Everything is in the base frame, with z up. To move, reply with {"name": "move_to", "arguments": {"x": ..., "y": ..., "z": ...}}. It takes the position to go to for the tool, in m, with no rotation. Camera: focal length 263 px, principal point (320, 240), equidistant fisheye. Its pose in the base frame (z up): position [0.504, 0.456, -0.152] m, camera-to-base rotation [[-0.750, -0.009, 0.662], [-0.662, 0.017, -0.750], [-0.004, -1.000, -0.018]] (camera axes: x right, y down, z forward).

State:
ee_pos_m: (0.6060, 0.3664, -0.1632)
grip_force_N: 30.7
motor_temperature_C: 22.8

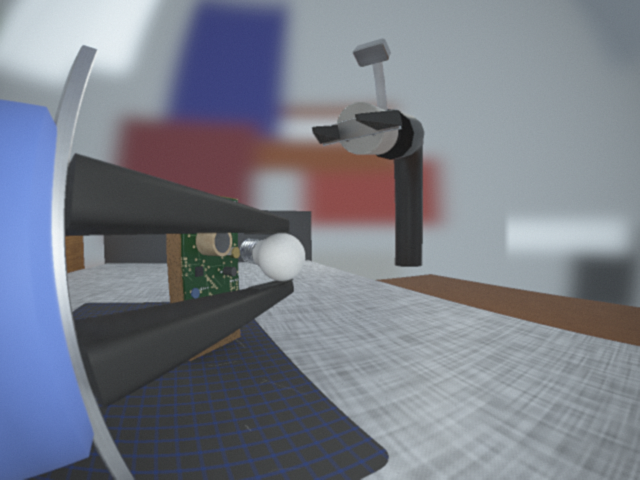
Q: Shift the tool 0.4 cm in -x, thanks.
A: {"name": "move_to", "arguments": {"x": 0.6020, "y": 0.3664, "z": -0.1632}}
